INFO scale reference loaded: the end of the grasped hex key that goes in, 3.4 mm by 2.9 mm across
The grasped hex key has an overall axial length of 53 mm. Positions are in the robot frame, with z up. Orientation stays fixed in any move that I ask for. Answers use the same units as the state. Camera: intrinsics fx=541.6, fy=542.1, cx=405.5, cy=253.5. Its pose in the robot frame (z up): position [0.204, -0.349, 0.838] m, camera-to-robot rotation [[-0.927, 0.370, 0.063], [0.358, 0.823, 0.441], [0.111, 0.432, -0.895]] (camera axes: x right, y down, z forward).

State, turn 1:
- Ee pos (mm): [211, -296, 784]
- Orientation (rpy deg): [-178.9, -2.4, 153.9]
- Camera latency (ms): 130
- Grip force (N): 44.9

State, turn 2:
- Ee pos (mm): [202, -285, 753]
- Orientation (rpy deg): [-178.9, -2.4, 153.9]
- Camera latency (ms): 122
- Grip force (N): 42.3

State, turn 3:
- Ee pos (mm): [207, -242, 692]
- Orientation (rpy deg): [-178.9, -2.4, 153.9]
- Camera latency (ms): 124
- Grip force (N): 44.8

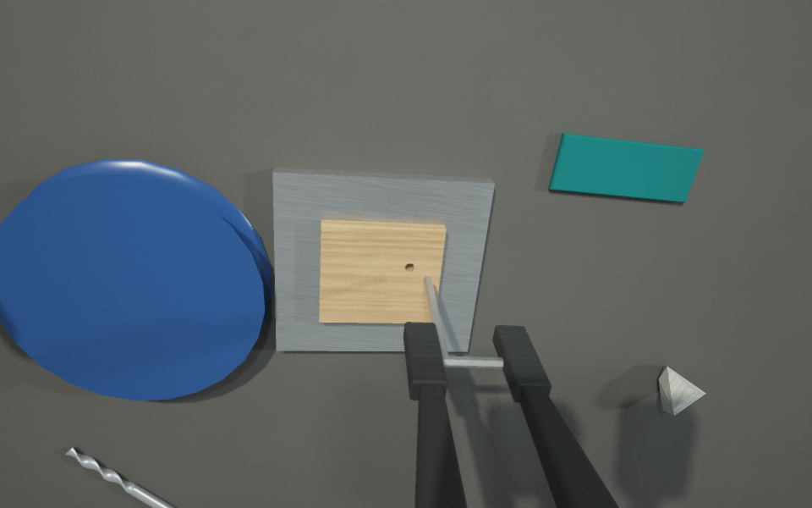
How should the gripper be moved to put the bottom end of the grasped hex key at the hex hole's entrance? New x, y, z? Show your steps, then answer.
Now at [207, -242, 692]
Move by [5, -3, -9]
x: 207 + 5 = 212
y: -242 - 3 = -245
z: 692 - 9 = 683
Answer: [212, -245, 683]
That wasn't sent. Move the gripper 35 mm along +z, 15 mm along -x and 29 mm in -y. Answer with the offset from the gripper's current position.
[-15, -29, 35]
